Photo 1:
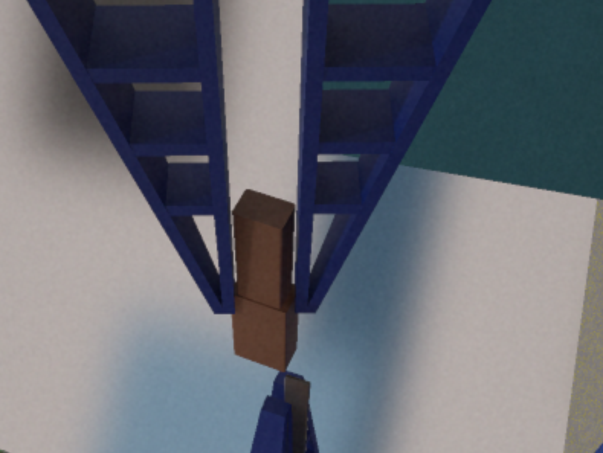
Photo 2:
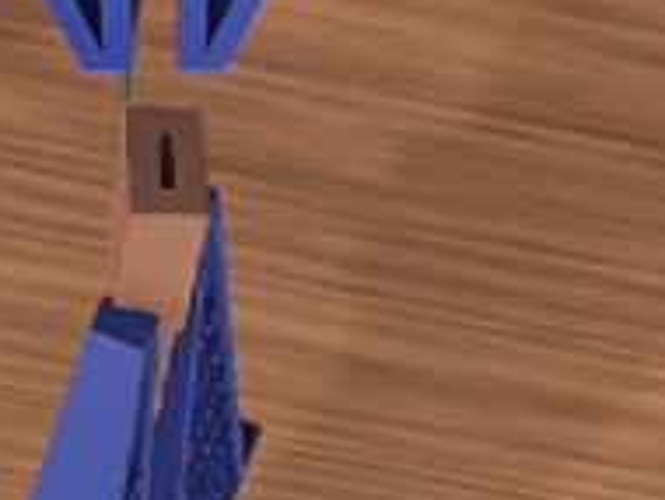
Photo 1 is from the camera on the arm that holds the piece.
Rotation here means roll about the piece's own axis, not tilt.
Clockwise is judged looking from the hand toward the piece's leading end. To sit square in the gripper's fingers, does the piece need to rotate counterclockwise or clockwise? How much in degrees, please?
counterclockwise, 24°
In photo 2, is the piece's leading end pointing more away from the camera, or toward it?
toward
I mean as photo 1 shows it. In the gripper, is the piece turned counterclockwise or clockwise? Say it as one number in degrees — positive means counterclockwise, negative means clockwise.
-24
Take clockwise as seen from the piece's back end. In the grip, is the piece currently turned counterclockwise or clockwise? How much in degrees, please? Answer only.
clockwise, 24°
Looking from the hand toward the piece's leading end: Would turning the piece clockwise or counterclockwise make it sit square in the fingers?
counterclockwise
